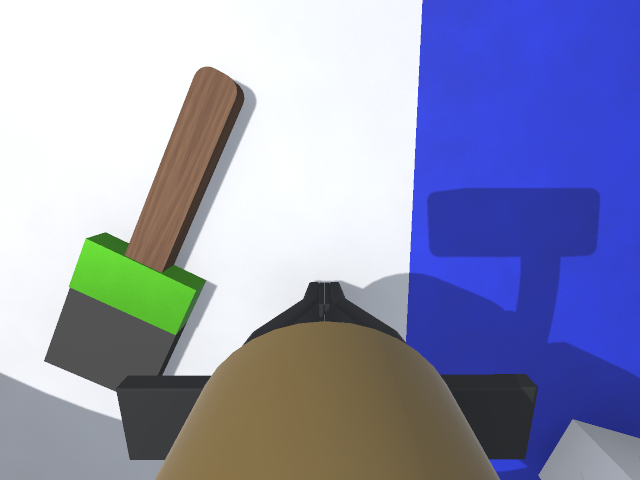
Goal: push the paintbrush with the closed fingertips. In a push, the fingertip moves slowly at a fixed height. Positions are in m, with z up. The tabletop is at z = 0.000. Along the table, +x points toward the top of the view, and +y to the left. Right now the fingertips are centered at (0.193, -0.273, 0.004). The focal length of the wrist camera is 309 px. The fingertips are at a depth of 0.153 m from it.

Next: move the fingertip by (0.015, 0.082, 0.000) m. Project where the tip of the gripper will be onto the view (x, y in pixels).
(155, 273)

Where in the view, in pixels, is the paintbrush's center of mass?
(144, 273)

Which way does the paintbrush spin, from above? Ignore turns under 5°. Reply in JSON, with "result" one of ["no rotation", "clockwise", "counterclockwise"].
{"result": "no rotation"}
